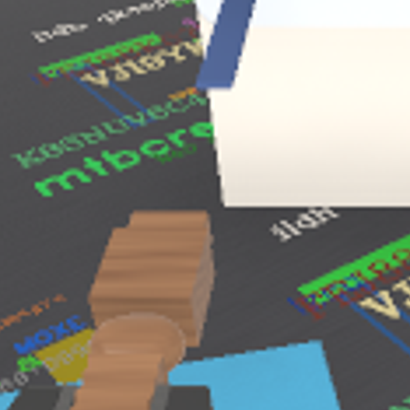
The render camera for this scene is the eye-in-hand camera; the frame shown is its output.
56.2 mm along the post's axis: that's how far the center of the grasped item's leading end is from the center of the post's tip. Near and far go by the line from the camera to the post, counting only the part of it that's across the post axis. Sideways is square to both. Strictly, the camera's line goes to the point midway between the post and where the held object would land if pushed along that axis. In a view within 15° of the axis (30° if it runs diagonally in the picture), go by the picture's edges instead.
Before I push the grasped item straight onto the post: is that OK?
Yes. It's lined up and straight, so slide it straight on.
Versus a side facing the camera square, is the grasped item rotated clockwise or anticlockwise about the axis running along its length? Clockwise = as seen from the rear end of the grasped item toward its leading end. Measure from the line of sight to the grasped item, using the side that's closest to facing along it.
anticlockwise
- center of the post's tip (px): (214, 85)
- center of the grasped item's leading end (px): (172, 226)
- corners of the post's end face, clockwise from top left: (195, 82), (232, 82), (233, 88), (196, 88)
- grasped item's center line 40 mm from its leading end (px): (130, 369)
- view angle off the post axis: 29°
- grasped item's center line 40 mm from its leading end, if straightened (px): (130, 369)
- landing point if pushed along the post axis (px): (214, 85)
